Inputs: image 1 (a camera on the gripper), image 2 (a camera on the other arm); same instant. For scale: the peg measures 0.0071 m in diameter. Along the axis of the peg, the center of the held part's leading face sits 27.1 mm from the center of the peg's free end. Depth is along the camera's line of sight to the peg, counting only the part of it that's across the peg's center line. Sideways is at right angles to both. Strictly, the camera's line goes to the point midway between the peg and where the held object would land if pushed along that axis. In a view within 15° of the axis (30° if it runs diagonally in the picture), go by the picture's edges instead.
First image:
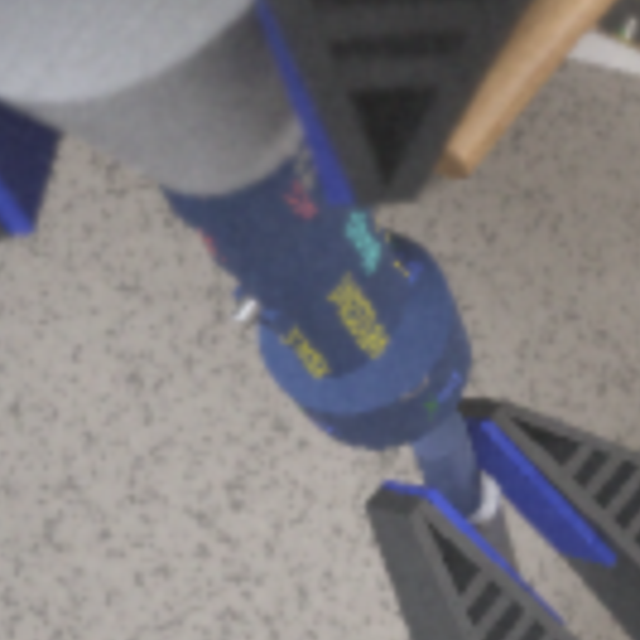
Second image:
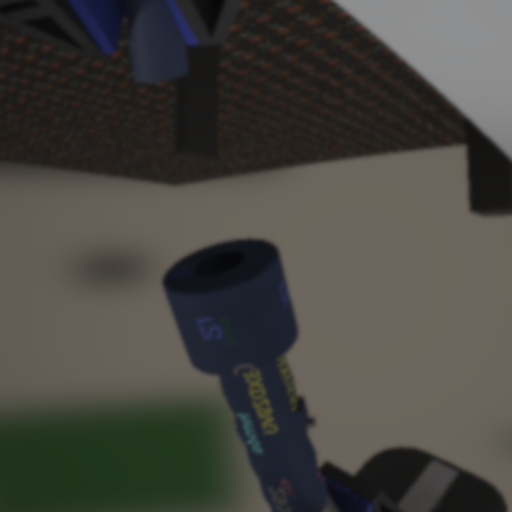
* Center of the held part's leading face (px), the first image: [382, 364]
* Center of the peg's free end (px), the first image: [436, 431]
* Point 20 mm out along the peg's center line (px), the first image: [408, 347]
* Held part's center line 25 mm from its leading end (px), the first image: [322, 269]
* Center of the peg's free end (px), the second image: [161, 75]
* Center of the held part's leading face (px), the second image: [219, 263]
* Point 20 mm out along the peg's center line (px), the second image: [181, 211]
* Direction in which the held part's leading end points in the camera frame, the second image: [-0.16, -0.88, -0.44]
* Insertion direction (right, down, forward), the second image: [0.00, -0.83, -0.55]
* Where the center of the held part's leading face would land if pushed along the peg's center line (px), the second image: [194, 77]
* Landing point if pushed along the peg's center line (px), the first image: [425, 477]
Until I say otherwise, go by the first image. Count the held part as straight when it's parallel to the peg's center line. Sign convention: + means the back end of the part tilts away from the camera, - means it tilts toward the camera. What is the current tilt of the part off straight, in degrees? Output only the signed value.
-11
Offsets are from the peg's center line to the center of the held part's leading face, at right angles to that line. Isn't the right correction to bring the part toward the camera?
No
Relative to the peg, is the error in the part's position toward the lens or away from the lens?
Toward the lens
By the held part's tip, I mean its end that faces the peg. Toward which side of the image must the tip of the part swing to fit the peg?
Left
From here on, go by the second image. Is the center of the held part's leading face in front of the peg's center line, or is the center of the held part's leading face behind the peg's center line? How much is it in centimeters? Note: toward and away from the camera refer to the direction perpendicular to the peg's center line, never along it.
0.43 cm in front
